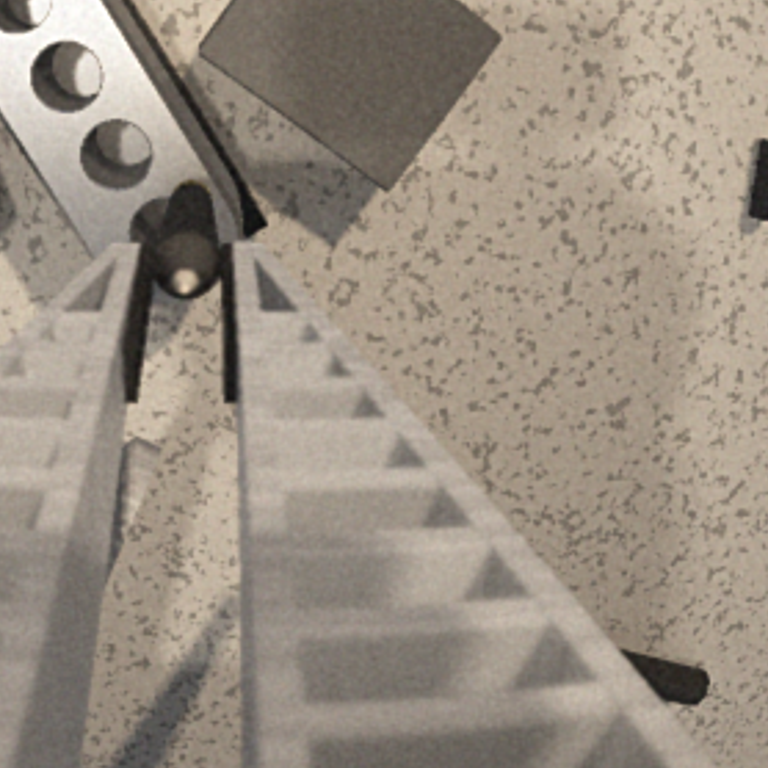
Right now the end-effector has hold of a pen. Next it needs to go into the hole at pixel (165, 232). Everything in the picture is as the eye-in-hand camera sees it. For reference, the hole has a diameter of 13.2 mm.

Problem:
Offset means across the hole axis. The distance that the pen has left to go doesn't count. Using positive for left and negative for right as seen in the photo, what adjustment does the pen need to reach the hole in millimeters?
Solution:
+5 mm
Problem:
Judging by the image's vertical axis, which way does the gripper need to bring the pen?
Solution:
Down
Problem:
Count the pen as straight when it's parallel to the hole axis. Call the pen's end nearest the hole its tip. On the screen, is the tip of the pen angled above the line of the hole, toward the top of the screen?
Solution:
No
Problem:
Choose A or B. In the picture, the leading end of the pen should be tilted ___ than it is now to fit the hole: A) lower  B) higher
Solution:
B
